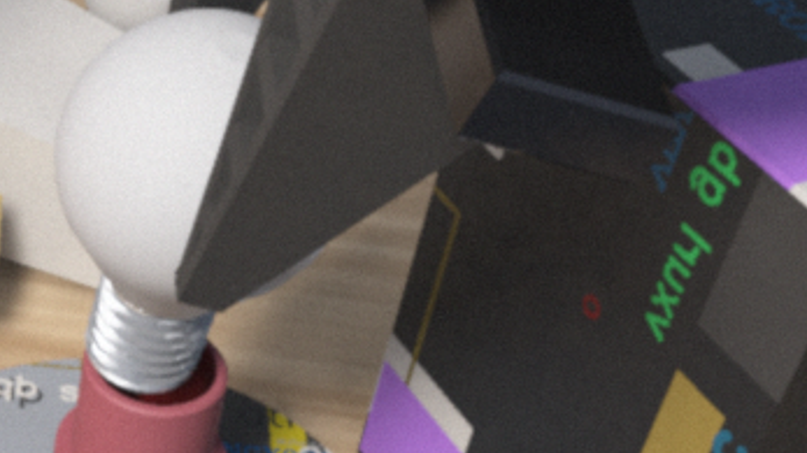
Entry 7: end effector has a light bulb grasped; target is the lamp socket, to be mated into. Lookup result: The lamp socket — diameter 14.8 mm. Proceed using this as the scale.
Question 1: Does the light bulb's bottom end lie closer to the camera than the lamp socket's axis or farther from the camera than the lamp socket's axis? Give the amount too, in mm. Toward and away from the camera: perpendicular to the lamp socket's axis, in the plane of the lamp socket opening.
1 mm closer

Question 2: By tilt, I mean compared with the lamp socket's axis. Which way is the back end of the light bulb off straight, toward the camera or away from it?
Toward the camera, by 7°.

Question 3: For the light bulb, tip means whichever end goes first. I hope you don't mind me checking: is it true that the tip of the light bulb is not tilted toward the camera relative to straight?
Yes

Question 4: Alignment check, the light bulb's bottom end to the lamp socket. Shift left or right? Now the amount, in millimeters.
2 mm right

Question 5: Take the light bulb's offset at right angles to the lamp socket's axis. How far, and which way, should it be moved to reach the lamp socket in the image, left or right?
2 mm right

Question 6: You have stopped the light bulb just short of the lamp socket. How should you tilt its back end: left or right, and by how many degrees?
Left, 6°

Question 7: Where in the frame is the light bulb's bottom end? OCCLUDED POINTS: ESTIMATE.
(140, 350)

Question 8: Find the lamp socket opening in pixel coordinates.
(155, 363)

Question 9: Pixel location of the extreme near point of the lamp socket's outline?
(148, 404)

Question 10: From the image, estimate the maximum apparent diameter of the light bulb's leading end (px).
114

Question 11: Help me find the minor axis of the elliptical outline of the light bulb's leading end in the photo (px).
83

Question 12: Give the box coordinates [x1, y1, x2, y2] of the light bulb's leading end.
[84, 307, 195, 393]

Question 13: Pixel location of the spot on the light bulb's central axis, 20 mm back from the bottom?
(177, 236)

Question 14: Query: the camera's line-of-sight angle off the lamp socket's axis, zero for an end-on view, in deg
48

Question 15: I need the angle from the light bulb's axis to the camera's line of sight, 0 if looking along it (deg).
42

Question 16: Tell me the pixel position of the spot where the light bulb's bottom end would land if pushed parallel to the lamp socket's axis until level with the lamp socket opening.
(136, 368)

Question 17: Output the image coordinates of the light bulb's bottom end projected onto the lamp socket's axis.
(159, 344)
